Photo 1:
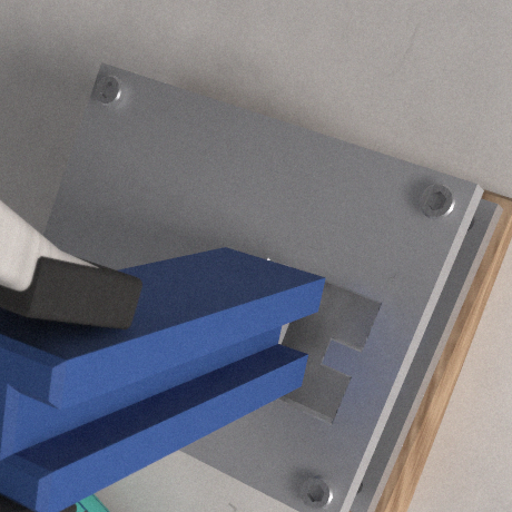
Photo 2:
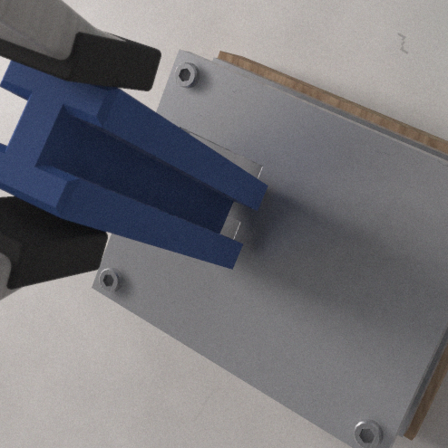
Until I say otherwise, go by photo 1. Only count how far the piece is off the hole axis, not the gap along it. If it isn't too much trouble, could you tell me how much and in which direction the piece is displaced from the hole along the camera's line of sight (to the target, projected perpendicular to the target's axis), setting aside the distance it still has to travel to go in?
6 mm away from the camera
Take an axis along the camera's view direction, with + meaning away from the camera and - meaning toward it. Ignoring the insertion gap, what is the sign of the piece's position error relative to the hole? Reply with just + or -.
+
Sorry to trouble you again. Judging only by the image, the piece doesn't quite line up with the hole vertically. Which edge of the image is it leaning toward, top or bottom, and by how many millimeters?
Top, 4 mm
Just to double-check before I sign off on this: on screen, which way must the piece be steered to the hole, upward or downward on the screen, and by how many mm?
Downward, 4 mm
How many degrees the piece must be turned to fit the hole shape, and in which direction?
4° clockwise
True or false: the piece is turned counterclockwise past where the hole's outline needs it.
True
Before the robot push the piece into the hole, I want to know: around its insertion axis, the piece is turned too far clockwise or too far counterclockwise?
Too far counterclockwise
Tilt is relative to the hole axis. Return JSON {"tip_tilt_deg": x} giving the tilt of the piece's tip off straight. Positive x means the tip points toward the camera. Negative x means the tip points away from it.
{"tip_tilt_deg": 2}
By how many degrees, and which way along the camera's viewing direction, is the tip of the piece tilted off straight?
2° toward the camera
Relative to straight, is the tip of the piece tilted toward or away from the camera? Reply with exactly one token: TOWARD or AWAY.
TOWARD
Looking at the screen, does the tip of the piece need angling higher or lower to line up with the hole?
Lower
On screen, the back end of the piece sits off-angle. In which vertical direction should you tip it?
Up
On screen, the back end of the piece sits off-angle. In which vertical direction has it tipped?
Down
